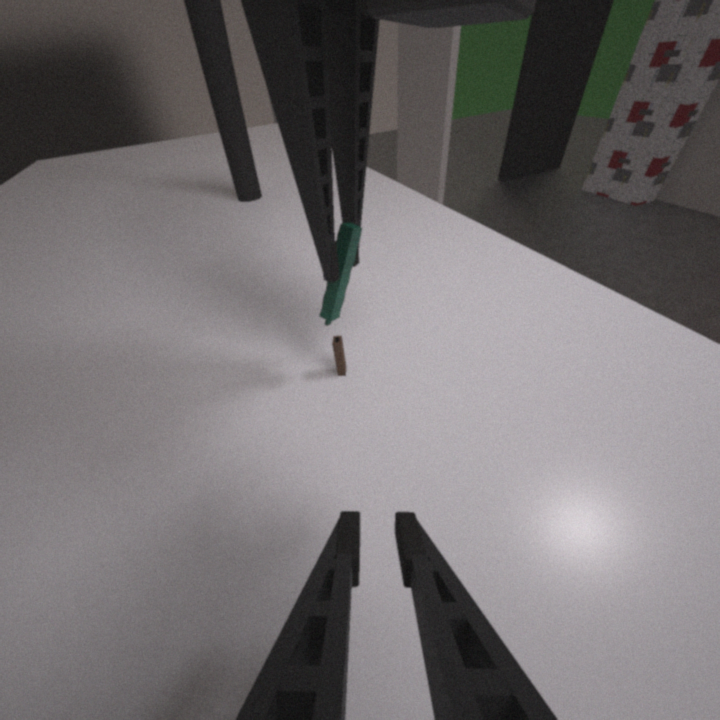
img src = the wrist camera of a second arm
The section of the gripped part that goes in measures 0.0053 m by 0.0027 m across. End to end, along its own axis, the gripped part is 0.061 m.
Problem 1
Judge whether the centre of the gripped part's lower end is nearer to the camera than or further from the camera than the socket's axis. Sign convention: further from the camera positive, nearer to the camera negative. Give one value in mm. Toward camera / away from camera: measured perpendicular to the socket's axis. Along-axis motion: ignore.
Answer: -2.0
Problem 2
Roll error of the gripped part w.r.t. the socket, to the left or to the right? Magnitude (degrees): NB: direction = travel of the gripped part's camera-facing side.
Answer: Can't tell exactly from this view: probably between 38° left and 8° right. I'd look again from closer, or from another side.
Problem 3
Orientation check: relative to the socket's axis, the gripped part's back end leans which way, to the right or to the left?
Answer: Right
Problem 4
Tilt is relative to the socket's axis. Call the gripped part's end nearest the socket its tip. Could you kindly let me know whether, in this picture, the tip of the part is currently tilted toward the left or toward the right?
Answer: The tip is tilted toward the left.
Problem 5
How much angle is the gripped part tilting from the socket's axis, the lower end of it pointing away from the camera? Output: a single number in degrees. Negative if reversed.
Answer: -7
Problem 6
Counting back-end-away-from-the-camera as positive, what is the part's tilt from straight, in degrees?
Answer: 7 degrees
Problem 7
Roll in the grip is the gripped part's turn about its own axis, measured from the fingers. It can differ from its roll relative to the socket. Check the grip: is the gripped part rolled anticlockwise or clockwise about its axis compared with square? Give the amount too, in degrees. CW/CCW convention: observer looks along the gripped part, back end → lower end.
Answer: Hard to tell from this view: probably between 34° clockwise and 12° anticlockwise. A closer look or another angle would help.
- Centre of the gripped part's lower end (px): (327, 324)
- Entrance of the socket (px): (337, 339)
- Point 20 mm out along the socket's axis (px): (332, 315)
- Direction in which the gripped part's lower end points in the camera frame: [-0.26, 0.80, 0.54]
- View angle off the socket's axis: 50°
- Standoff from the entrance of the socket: 15.8 mm
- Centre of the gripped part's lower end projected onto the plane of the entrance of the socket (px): (331, 342)
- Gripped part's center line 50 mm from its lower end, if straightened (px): (313, 248)
